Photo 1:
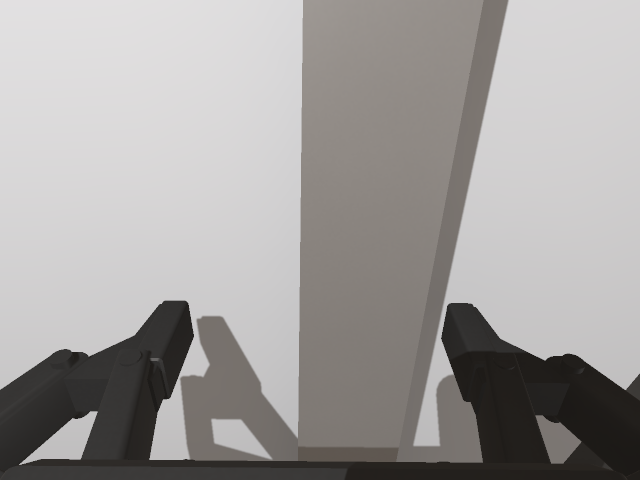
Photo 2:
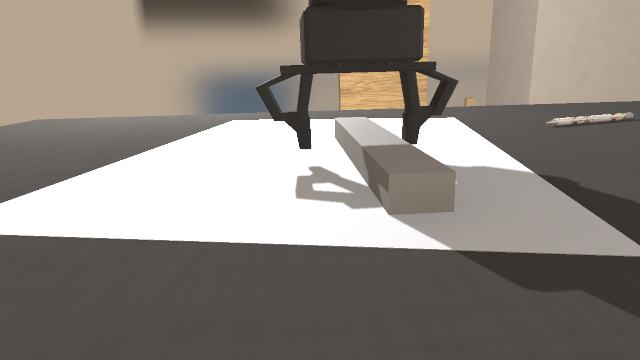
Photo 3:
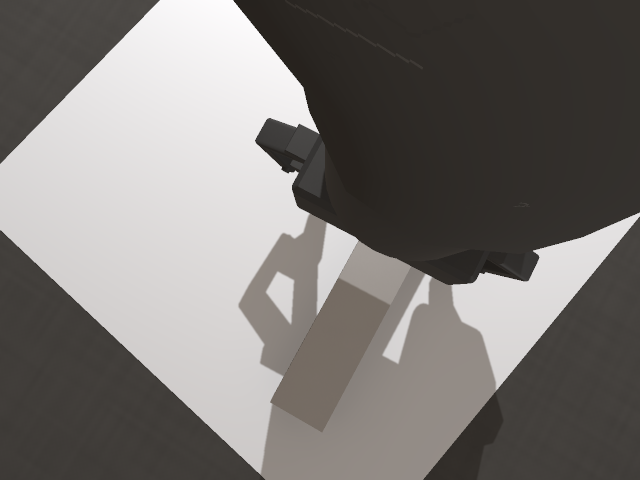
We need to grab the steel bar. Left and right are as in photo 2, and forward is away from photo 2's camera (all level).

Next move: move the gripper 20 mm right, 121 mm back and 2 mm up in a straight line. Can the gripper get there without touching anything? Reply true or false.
true
